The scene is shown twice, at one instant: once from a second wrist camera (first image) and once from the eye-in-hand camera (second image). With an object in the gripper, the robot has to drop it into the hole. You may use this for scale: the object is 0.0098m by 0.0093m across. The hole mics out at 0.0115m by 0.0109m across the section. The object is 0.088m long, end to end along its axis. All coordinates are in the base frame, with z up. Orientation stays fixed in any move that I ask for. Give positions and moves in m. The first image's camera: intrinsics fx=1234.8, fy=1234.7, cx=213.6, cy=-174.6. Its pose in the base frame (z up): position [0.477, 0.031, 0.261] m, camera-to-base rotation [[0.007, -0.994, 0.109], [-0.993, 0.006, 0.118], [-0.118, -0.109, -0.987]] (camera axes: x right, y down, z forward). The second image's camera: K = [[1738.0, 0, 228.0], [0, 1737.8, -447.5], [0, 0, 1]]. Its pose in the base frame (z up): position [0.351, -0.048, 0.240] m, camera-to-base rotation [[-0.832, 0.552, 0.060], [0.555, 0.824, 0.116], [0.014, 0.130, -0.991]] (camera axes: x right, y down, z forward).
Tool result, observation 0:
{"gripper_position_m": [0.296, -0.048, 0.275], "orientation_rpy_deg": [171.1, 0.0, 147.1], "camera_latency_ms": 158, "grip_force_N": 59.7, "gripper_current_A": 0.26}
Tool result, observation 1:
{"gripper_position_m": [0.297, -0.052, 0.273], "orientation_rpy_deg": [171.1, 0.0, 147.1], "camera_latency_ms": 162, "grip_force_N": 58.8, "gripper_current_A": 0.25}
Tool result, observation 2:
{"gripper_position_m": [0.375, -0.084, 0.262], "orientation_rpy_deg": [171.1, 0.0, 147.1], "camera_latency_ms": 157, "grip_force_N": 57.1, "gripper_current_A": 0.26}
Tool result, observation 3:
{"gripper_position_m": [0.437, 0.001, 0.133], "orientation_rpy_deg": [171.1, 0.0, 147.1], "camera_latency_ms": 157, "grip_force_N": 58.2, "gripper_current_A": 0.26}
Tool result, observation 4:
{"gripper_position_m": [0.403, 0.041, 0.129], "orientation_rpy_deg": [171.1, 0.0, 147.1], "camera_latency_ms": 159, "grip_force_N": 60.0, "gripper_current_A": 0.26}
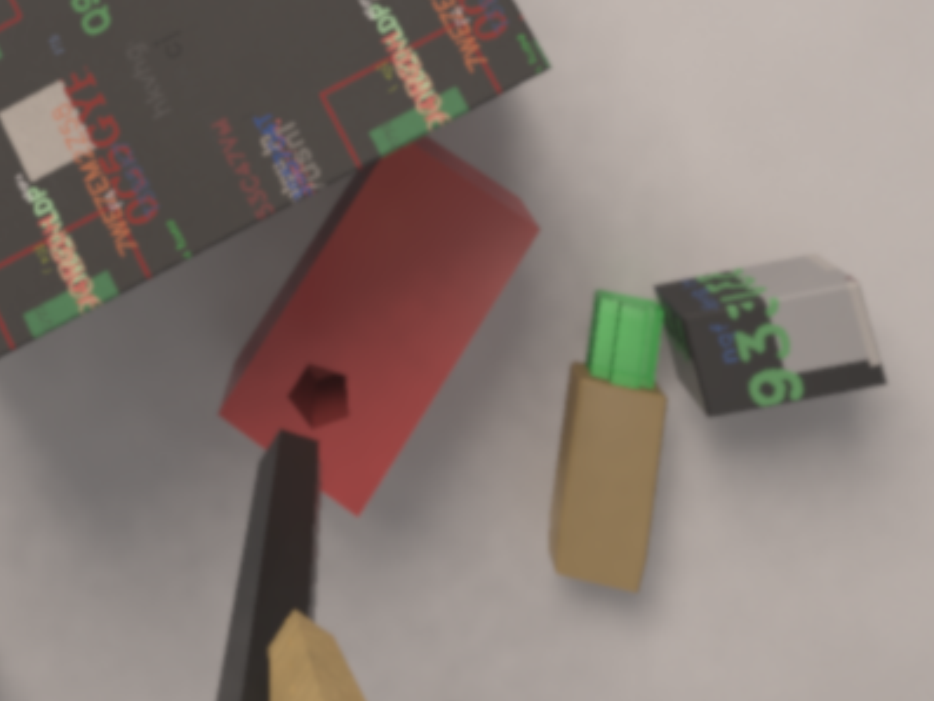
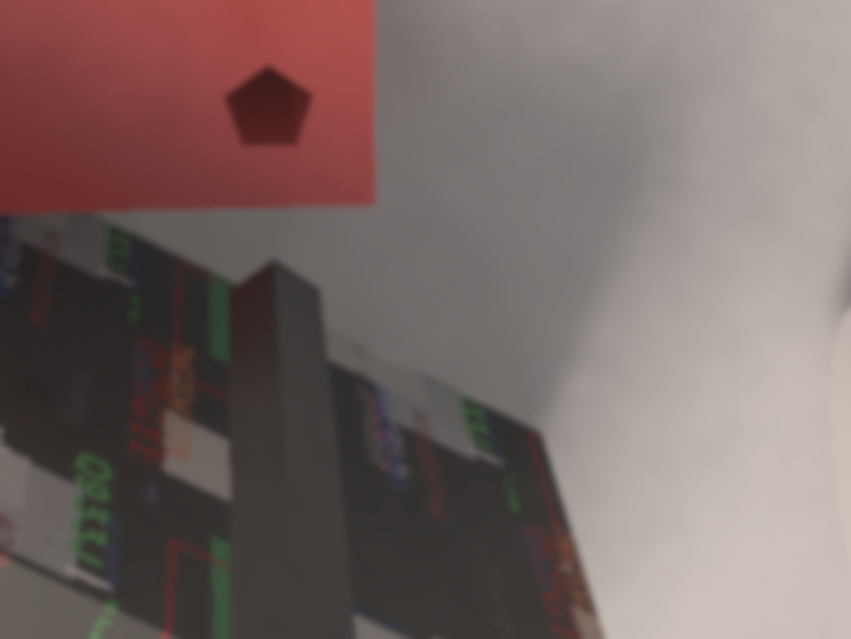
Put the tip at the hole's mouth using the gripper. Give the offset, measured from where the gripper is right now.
[-0.003, -0.003, -0.037]
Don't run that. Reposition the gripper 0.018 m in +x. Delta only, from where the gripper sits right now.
[0.018, 0.000, 0.000]
